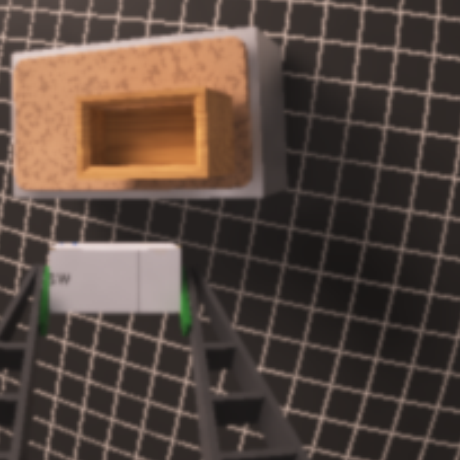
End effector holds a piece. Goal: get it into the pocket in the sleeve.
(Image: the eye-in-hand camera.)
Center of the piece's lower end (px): [115, 271]
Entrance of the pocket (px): [138, 134]
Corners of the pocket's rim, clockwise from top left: [86, 107], [193, 100], [195, 164], [87, 167]
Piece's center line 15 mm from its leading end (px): [115, 275]
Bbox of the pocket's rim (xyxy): [86, 100, 195, 167]
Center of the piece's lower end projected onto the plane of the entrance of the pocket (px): [125, 267]
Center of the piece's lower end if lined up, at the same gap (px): [127, 134]
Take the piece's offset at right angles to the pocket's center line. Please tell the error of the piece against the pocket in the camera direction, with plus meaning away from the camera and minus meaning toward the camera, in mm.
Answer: +11.2 mm
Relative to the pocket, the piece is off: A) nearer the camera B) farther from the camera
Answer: B
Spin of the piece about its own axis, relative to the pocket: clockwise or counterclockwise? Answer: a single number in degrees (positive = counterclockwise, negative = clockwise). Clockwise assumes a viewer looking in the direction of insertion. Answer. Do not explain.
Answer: 0
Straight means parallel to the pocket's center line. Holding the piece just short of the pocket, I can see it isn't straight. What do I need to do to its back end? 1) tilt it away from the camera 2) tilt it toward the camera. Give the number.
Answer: 1
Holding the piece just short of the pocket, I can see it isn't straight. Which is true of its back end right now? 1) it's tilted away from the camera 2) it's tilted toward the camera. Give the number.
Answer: 2
